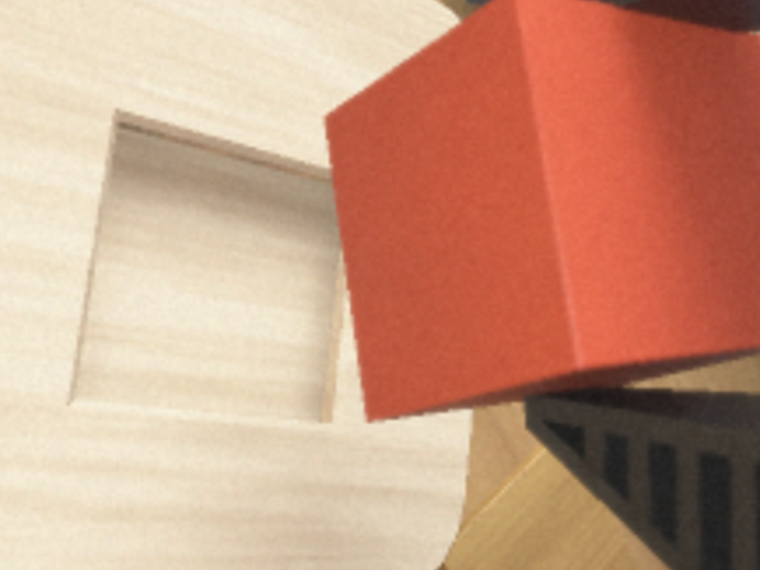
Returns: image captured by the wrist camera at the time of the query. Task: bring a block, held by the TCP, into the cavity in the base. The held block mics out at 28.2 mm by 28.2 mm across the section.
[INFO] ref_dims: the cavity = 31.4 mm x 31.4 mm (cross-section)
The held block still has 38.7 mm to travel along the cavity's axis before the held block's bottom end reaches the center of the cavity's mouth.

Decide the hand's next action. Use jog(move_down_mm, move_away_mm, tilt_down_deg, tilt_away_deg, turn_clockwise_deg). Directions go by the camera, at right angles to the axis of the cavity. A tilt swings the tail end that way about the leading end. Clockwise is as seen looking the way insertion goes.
jog(-2.5, -4.4, 8, 2, 11)
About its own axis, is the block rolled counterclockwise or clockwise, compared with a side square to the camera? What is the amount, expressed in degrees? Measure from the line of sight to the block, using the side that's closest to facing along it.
Clockwise, 17°
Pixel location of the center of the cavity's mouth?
(235, 280)
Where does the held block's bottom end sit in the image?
(472, 263)
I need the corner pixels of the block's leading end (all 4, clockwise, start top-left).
(322, 116), (558, 135), (602, 390), (365, 423)
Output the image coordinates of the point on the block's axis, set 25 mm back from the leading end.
(646, 193)
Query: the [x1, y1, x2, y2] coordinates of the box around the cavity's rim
[77, 119, 361, 423]
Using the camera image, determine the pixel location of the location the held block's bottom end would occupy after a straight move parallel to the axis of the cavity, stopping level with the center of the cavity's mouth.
(272, 295)
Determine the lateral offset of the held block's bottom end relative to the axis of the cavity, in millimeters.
5 mm
